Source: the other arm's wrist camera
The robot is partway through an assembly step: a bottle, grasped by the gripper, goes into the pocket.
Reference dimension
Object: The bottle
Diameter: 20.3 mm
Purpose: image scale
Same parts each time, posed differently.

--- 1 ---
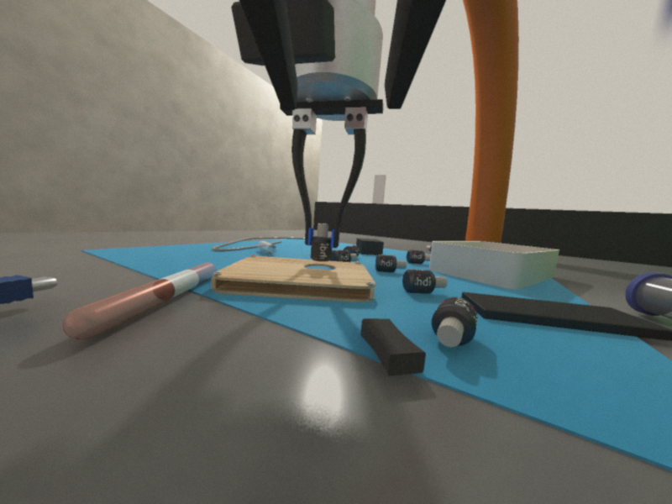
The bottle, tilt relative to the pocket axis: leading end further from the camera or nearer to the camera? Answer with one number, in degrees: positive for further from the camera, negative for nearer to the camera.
0
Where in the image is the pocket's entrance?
[320, 266]
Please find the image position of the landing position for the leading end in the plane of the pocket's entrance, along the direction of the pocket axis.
[320, 266]
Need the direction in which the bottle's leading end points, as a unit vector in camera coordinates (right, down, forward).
[-0.07, 0.99, 0.14]

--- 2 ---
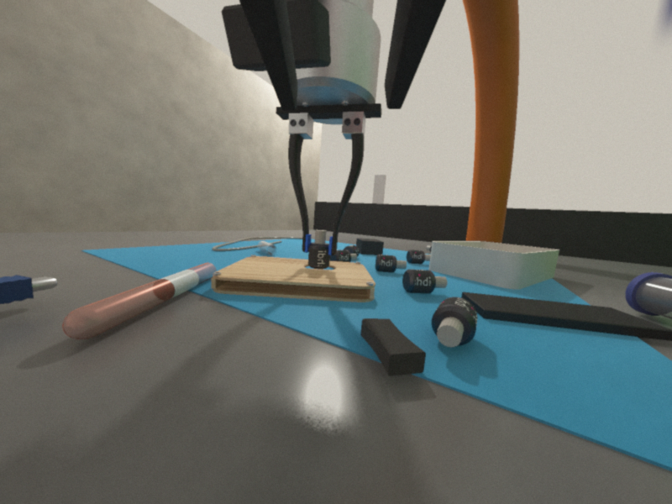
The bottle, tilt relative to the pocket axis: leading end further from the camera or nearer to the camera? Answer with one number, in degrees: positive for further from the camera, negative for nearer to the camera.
0
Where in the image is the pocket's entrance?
[320, 266]
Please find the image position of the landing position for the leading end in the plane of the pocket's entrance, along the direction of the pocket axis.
[318, 267]
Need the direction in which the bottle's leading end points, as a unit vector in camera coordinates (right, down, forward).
[-0.07, 0.99, 0.14]

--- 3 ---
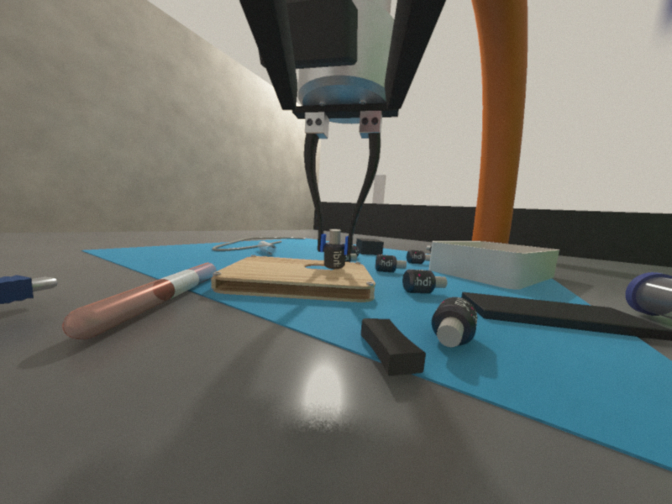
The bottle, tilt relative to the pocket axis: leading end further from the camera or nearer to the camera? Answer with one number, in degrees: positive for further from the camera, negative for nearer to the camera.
5
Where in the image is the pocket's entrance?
[320, 266]
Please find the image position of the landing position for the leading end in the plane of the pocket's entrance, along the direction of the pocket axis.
[334, 268]
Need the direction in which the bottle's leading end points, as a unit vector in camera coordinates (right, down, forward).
[-0.02, 0.97, 0.23]

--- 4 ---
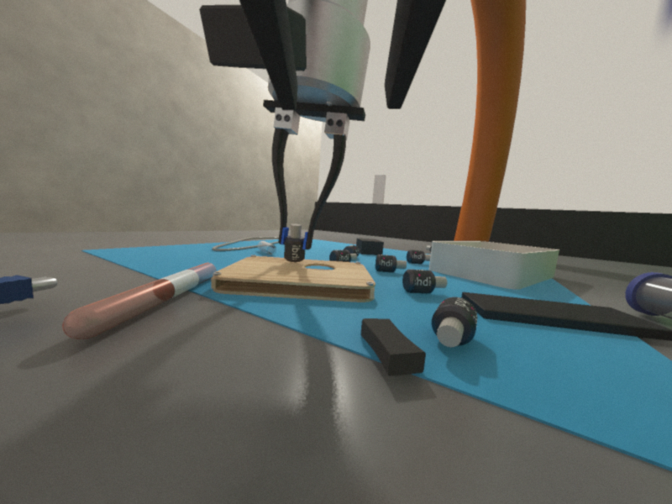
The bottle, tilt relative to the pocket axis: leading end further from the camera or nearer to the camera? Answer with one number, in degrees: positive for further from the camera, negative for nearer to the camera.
7
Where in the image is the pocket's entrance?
[320, 266]
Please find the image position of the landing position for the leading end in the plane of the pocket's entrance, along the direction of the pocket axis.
[294, 263]
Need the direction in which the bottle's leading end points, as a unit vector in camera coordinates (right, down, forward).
[-0.09, 0.96, 0.26]
